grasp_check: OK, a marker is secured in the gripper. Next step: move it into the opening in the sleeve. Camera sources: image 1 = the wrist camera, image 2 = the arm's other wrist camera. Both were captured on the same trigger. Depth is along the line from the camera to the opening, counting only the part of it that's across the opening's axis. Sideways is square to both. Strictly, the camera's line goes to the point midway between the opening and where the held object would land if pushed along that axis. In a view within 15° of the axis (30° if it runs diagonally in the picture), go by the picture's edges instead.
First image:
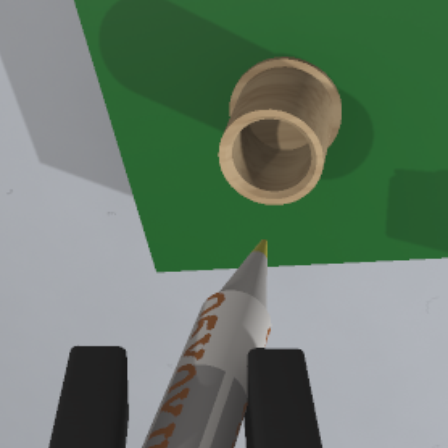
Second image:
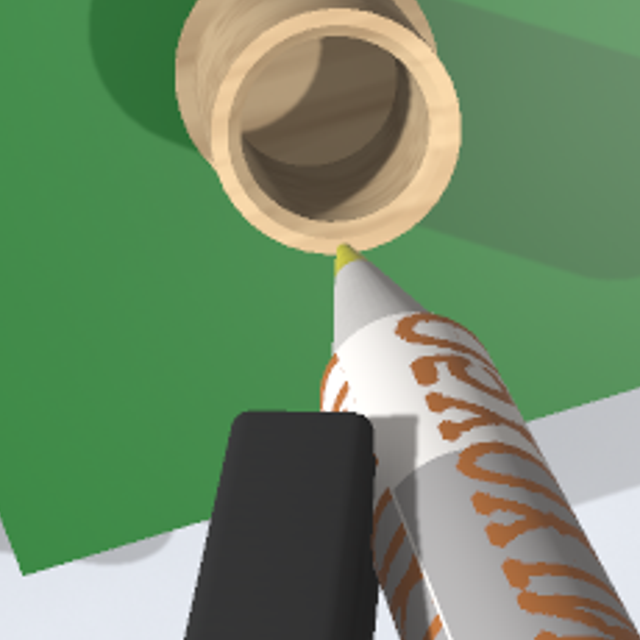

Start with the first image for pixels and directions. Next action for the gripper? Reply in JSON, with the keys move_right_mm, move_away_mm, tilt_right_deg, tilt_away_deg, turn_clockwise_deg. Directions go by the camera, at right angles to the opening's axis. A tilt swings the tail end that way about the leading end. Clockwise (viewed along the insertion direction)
{"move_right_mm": -4.3, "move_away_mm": 1.5, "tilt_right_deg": 2, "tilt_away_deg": 4, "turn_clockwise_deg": 0}
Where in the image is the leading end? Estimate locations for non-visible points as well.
(264, 242)
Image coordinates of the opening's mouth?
(270, 159)
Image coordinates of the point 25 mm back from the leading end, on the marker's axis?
(240, 305)
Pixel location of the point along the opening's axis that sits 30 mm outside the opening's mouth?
(249, 224)
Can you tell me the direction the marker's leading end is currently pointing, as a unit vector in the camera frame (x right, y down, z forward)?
[0.25, -0.61, 0.75]
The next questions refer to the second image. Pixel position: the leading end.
(344, 250)
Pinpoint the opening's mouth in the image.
(337, 134)
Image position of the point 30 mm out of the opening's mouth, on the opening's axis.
(380, 218)
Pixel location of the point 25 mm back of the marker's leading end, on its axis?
(395, 365)
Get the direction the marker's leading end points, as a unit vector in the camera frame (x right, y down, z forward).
[-0.24, -0.46, 0.85]
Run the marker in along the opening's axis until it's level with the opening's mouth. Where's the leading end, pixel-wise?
(296, 142)
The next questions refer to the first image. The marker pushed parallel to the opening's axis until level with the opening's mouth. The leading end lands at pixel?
(288, 159)
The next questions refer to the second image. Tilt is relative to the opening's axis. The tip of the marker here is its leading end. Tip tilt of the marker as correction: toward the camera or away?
As correction, the tip should be tilted 4° away from the camera.
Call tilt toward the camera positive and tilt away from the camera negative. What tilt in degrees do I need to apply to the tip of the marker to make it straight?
-4°
